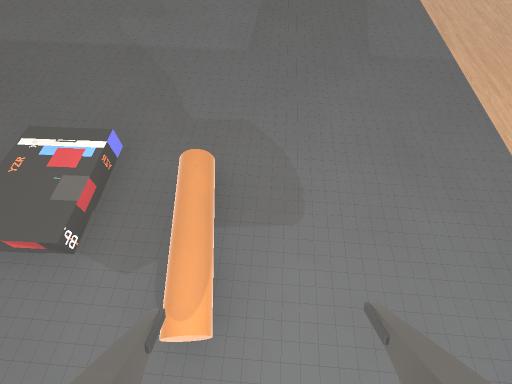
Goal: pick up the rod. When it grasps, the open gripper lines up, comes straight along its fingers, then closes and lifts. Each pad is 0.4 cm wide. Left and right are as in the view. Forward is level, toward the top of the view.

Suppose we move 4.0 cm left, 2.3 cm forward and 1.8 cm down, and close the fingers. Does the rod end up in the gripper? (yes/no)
no
